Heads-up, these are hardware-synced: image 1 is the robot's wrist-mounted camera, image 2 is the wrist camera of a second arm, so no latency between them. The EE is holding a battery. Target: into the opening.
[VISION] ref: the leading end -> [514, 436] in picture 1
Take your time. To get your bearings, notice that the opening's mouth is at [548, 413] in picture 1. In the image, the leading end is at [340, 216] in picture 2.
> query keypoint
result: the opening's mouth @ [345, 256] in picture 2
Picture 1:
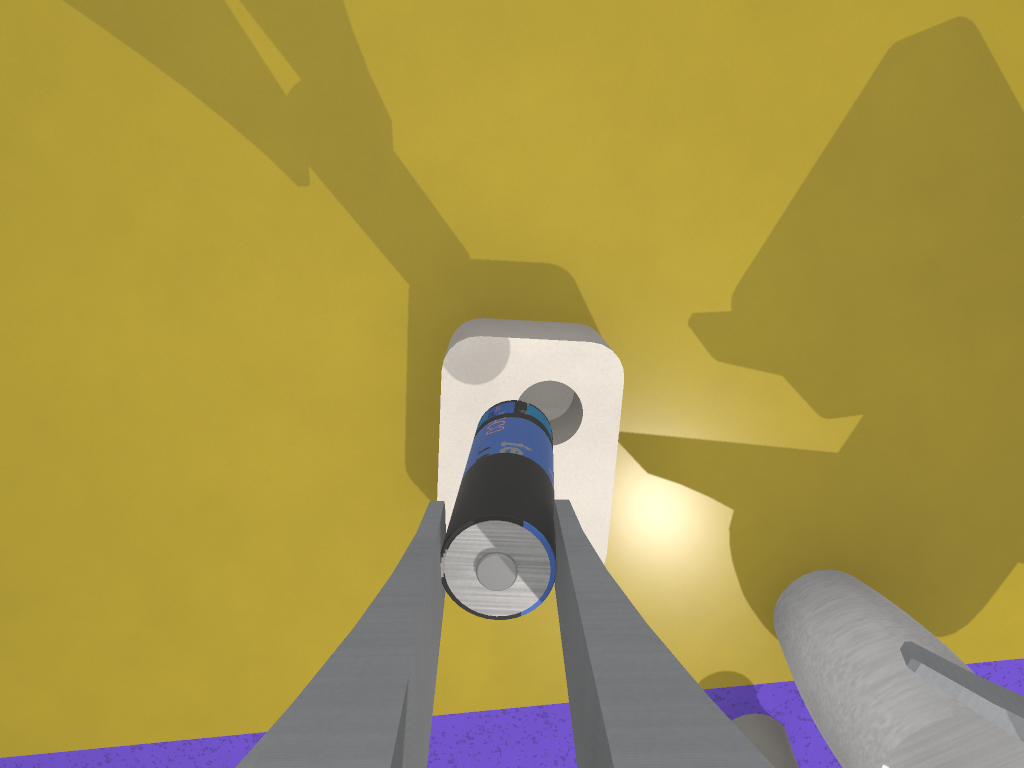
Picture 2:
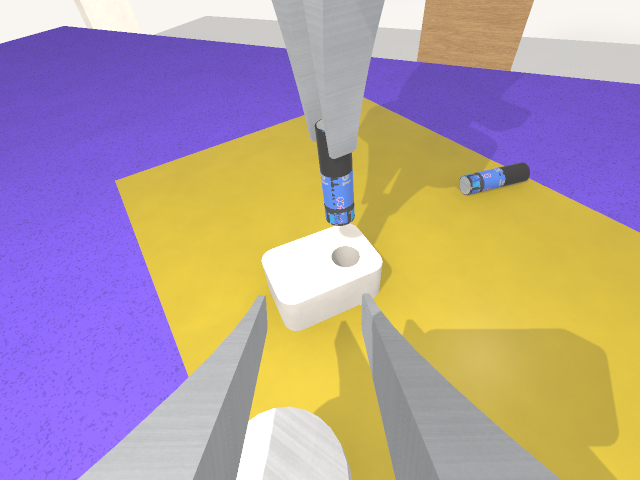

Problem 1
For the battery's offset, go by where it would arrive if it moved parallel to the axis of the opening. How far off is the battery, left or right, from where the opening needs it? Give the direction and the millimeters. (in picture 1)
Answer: 11.1 mm left
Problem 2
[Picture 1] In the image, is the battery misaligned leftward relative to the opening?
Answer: Yes
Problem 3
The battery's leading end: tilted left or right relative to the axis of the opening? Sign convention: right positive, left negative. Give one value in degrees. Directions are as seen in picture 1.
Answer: 4
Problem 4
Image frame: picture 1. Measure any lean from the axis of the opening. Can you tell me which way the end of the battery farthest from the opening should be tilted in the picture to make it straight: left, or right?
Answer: Right
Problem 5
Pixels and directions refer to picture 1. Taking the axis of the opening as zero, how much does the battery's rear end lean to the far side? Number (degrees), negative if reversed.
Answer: 0
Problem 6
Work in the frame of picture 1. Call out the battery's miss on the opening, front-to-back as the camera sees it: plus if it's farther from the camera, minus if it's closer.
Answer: -4.6 mm
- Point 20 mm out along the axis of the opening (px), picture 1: [554, 433]
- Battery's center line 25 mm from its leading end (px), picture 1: [509, 471]
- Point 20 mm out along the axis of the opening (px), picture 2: [345, 238]
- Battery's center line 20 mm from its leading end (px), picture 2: [338, 194]
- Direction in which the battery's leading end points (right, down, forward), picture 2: [0.11, 0.73, 0.68]
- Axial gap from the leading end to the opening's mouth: 30.2 mm
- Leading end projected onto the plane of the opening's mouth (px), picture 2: [340, 245]
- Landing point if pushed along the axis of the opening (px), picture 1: [511, 405]
